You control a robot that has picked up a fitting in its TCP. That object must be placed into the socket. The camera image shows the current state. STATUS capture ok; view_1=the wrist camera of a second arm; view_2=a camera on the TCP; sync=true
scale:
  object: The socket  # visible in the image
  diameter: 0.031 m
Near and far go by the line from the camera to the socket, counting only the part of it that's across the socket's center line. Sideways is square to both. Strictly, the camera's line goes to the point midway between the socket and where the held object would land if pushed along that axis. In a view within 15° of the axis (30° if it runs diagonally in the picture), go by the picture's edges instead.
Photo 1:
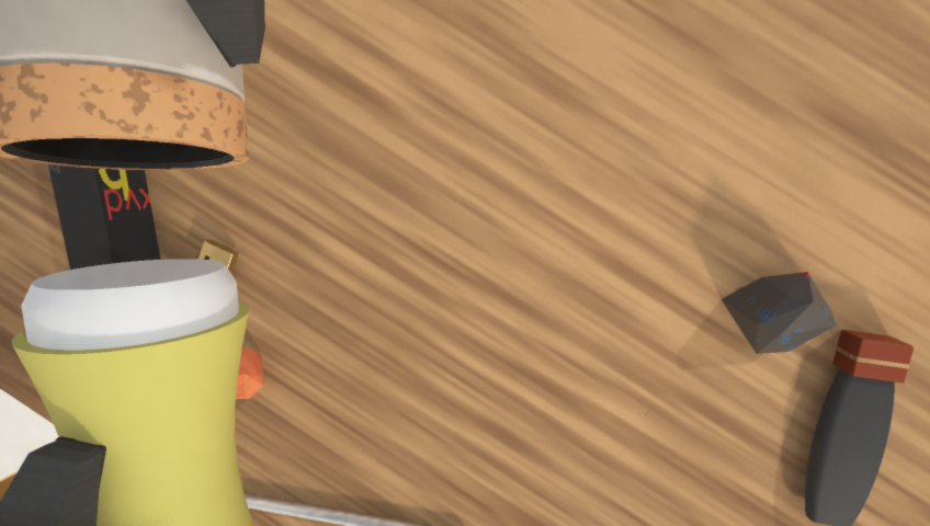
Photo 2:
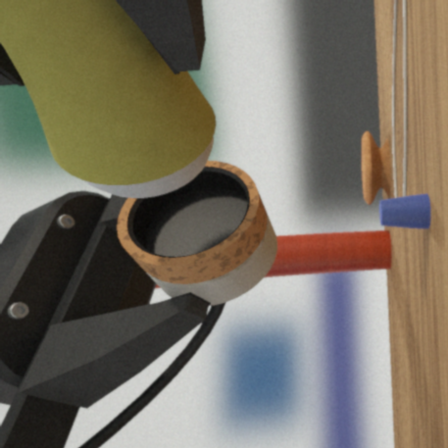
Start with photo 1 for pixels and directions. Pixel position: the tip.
[136, 272]

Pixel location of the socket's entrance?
[130, 156]

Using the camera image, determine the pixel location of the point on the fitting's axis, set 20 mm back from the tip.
[150, 381]

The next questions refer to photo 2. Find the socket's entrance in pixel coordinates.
[189, 208]

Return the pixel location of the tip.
[150, 154]

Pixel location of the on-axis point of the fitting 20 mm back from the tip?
[115, 86]

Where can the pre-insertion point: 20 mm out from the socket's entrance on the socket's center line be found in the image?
[157, 156]

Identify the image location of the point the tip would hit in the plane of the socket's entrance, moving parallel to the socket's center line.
[183, 206]

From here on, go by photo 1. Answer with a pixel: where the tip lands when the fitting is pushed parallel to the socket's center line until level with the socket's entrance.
[126, 154]

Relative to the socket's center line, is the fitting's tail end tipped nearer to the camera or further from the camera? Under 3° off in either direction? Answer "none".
further

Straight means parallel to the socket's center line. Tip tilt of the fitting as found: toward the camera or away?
As found, the tip is tilted 6° toward the camera.

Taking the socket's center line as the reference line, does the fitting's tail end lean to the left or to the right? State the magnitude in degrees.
right, 2°

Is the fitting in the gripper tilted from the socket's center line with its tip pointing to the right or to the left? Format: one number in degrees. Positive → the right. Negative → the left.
-2

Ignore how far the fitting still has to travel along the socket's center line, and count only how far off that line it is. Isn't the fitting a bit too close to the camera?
Yes
